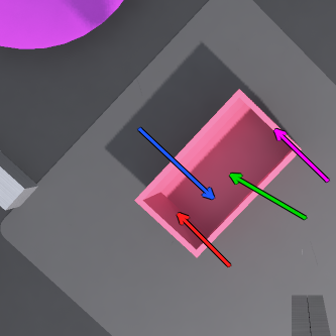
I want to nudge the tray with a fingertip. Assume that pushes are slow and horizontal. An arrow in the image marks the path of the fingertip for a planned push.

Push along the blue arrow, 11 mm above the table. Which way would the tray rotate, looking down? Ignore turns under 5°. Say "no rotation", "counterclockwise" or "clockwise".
counterclockwise
